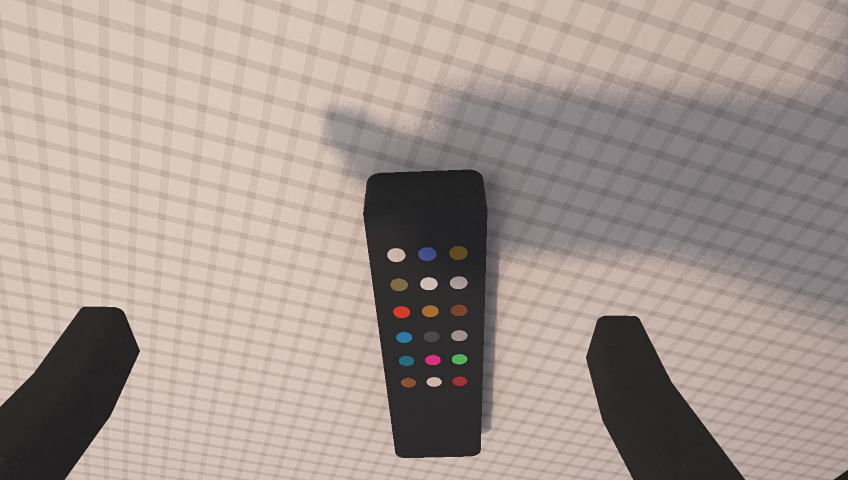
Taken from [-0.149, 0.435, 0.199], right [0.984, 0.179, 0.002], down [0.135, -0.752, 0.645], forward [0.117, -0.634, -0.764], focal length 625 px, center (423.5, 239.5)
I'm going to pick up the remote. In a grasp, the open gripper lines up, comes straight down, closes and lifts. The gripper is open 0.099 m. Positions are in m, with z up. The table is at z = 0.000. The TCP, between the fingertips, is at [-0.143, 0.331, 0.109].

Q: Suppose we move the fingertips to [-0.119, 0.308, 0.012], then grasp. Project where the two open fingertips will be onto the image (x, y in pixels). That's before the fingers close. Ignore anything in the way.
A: [304, 176] and [576, 182]

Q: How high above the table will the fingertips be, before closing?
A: 0.012 m

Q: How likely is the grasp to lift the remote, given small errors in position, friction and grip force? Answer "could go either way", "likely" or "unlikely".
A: could go either way
